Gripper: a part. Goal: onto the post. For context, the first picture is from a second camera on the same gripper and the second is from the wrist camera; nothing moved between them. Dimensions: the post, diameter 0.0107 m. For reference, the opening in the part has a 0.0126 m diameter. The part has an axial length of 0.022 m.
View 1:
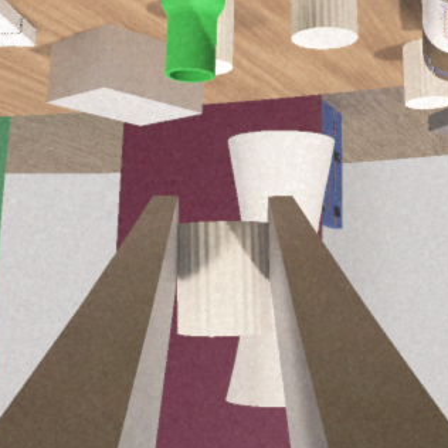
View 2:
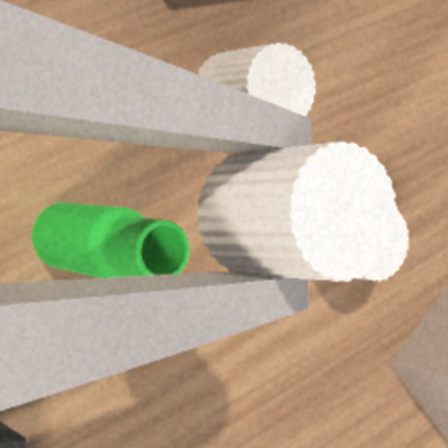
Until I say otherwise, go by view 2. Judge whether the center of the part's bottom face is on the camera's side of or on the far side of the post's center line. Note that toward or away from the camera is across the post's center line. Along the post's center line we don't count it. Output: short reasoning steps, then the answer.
View 2: leading end at (249, 213), post at (163, 250)
View 1: leading end at (222, 224), post at (190, 76)
Let g be the gap along the axis, d the offset away from view 2's camera, and s the offset downward in view 2
s ≈ -7.4 mm
In view 2 it looks 11.5 mm out along the axis: 0.49 g + 0.87 d + 0.04 s = 11.5
In view 1 it looks 29.1 mm out along the axis: 0.96 g + 0.28 d - 0.01 s = 29.1
Solving: g = 31.4 mm, d = -4.2 mm
Answer: camera's side
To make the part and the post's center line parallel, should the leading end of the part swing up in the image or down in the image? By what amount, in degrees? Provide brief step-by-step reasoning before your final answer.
Leading end at (249, 213)
20 mm back along its center line: (337, 211)
If it were straight, that would be at (334, 219)
The difference has a component of 8.4 px up in the image
At about 7.7 px/mm, that's 8.4 / 7.7 = 1.1 mm
Its tail end leans asin(1.1 / 20) = 3° that way, so its leading end points down in the image
Answer: up, 3 degrees
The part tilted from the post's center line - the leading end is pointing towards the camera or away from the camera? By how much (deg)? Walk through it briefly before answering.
If it were straight, the part would be seen about 34° from end-on
It's seen about 35° from end-on
Its tail end leans 35 - 34 = 1° away from the camera, so its leading end points towards the camera
Answer: towards, 1 degree
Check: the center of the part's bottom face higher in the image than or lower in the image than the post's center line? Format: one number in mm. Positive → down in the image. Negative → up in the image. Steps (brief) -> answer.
Leading end at (249, 213), post at (163, 250)
Gap along the axis ≈ 31.3 mm
Pushed straight on, it lands at (148, 206)
Its miss has a component of 42.8 px up in the image
Scale that way ≈ 5.81 px/mm
Offset = 42.8 / 5.81 = 7.4 mm
Answer: -7.4
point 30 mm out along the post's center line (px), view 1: (184, 218)
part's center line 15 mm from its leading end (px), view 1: (224, 299)
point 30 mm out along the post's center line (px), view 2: (261, 265)
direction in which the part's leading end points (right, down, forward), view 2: [-0.58, 0.04, 0.81]
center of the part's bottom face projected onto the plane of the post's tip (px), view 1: (226, 72)
